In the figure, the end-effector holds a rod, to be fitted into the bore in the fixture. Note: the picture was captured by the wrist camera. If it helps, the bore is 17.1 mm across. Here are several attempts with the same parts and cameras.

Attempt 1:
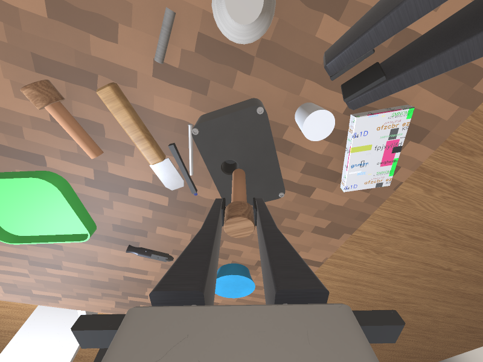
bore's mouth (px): [230, 167]
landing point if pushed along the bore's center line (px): [238, 174]
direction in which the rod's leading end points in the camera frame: [-0.01, -0.56, 0.83]

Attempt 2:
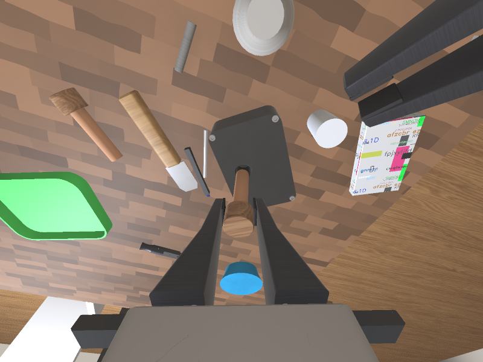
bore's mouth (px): [243, 171]
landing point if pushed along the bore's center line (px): [242, 172]
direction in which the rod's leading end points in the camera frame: [0.04, -0.54, 0.84]
